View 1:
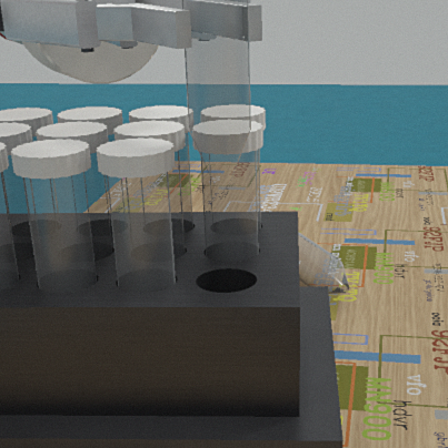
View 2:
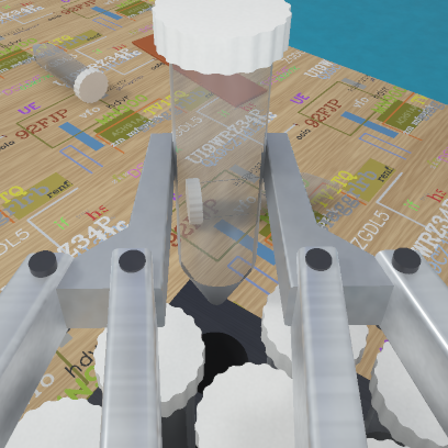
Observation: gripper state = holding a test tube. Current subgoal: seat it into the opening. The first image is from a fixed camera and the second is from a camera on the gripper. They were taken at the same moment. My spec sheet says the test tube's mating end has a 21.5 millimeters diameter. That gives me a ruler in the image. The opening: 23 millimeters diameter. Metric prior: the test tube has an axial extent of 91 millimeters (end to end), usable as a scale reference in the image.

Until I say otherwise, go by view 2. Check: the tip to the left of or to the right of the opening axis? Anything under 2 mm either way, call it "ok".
ok

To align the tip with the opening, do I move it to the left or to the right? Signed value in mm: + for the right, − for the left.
0.0
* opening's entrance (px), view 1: (226, 280)
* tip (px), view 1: (221, 183)
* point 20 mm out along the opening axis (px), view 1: (224, 229)
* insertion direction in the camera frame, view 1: [0.02, 0.91, 0.42]
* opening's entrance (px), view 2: (215, 362)
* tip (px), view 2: (216, 297)
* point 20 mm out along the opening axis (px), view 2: (215, 328)
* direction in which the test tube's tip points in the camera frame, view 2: [-0.01, 0.81, 0.59]
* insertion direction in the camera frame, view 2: [-0.01, 0.80, 0.59]
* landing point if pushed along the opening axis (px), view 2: (215, 363)
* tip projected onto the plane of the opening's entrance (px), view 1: (225, 279)

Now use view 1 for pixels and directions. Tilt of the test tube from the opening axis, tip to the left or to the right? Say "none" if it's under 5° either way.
none
